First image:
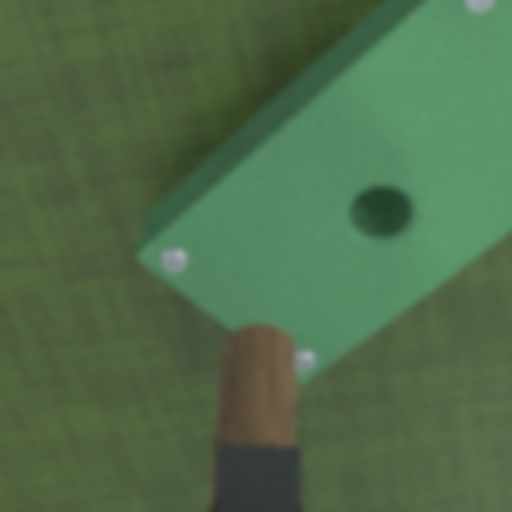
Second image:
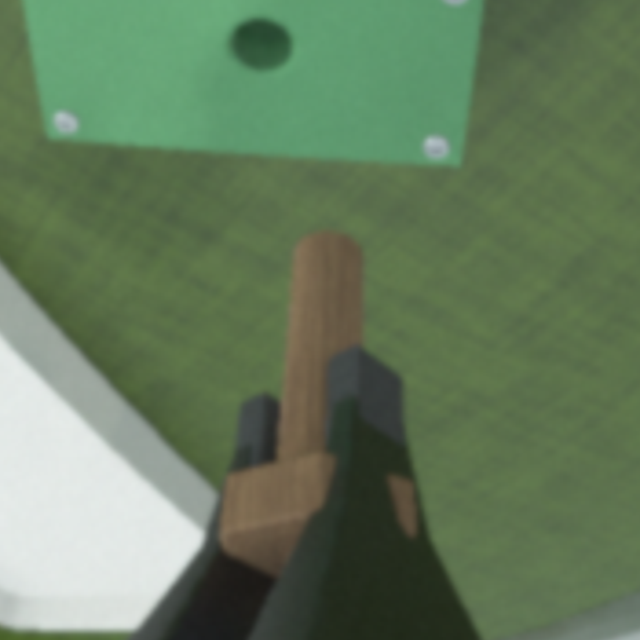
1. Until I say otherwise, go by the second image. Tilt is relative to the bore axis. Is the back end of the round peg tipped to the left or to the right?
right

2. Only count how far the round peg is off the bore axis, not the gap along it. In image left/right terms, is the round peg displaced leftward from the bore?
No

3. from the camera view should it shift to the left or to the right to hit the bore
to the left

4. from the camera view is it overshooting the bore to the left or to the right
to the right

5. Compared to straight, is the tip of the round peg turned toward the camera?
No

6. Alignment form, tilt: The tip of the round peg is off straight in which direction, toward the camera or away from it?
The tip is off straight by 2° away from the camera.

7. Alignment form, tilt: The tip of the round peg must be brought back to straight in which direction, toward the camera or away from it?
The tip must be brought back 2° toward the camera.

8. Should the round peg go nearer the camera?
Yes
